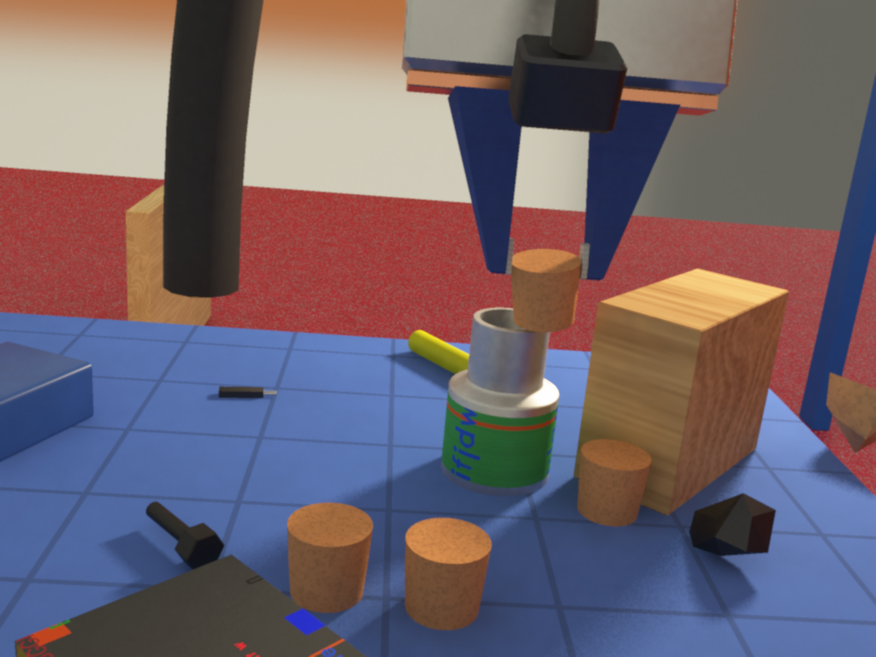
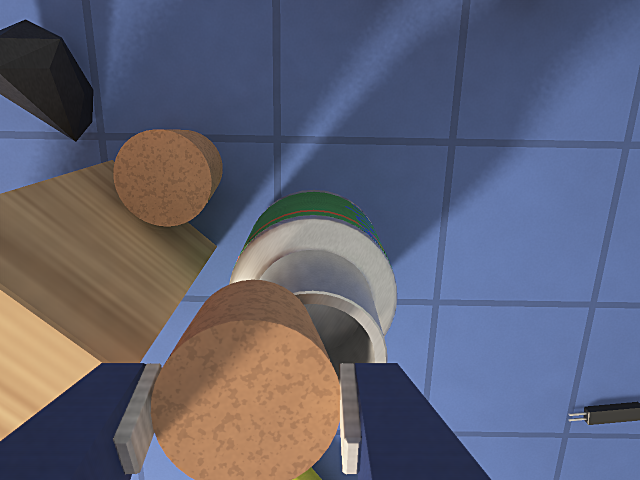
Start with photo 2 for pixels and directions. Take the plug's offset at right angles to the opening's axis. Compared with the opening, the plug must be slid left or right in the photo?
Right
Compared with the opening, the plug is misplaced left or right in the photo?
Left
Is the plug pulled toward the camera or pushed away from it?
pulled
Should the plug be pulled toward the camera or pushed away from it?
pushed
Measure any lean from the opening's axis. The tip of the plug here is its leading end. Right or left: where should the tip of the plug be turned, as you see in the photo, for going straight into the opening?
right
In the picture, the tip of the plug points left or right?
left
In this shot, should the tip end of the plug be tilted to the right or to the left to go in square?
It should be tilted to the right.
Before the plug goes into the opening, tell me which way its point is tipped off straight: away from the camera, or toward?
Away
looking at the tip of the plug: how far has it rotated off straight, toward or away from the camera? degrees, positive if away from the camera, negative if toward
+6°
